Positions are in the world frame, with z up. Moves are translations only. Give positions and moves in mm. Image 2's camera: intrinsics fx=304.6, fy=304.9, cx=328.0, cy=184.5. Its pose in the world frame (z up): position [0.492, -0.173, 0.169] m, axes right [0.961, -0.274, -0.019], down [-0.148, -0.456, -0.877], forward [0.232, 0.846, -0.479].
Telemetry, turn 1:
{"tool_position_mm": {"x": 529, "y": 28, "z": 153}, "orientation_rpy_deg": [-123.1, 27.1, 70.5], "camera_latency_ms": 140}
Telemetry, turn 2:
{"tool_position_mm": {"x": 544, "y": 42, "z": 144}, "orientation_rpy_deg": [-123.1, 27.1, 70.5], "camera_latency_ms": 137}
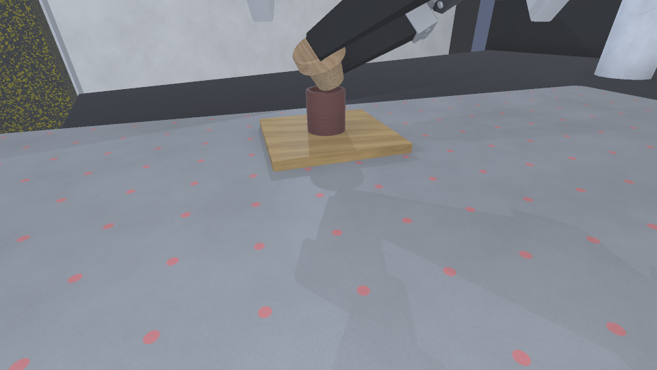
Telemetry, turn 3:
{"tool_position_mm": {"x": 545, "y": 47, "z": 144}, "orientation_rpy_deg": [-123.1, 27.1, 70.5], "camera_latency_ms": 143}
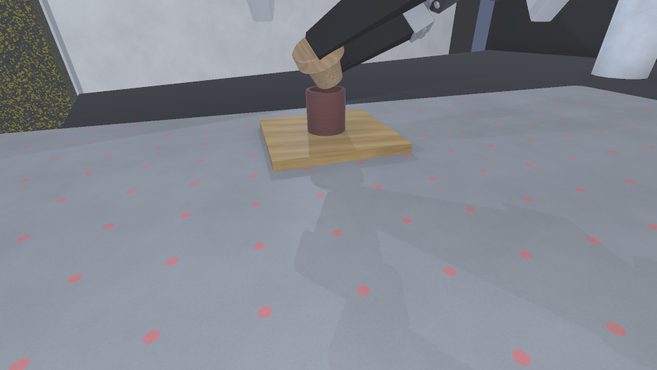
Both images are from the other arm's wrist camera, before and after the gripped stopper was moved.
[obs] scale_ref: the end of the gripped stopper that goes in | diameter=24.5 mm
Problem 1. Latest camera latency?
143 ms

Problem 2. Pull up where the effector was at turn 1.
{"x": 529, "y": 28, "z": 153}
